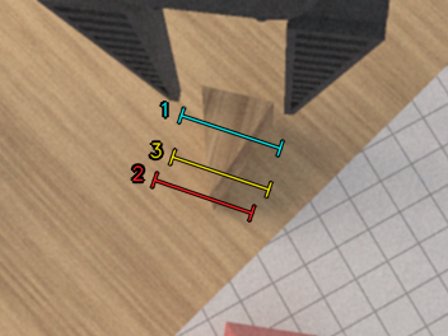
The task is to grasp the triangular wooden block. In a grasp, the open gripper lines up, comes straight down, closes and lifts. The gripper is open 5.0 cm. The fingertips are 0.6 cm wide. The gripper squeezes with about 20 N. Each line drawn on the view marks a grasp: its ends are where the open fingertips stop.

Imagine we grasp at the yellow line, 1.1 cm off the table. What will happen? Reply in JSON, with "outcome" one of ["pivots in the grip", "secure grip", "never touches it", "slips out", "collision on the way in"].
{"outcome": "secure grip"}
